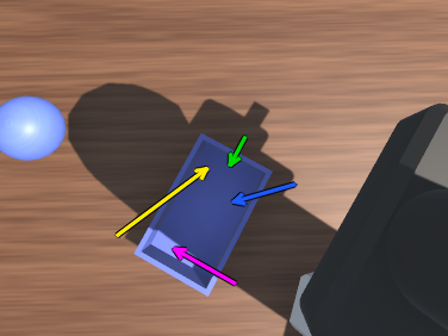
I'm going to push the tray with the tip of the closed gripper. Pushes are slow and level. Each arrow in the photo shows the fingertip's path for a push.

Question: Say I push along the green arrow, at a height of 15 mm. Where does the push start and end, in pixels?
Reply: From [244, 137] to [230, 164]

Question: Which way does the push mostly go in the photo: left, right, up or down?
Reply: down

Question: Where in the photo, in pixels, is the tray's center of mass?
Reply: [206, 209]

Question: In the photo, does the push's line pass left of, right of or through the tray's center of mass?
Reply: Through it

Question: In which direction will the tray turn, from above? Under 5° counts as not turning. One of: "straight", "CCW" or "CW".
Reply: straight
